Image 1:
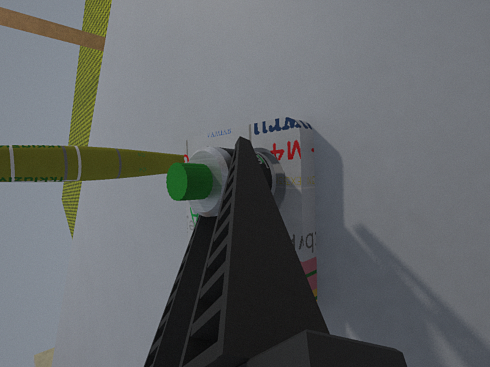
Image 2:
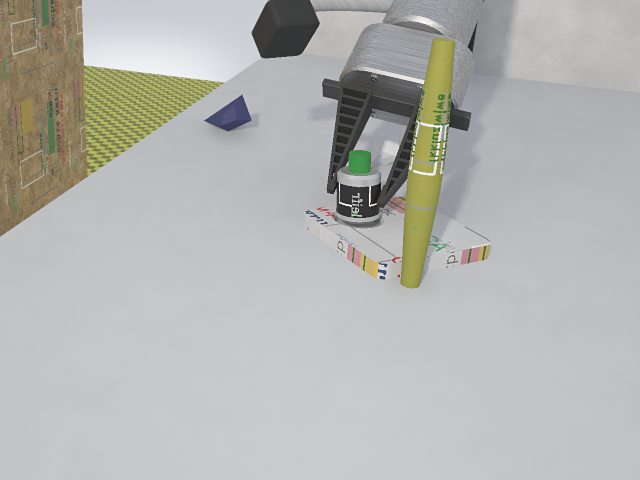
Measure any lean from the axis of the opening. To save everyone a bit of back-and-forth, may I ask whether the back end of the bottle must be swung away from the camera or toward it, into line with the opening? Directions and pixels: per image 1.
Away
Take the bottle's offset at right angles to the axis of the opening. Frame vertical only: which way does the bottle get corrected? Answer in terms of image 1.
Toward the bottom
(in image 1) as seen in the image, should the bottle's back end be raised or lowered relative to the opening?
it should be lowered.
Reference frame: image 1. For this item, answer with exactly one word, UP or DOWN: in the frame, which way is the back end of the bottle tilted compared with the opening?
UP
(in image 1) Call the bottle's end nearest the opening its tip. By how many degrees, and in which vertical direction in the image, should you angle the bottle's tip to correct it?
2.3° up
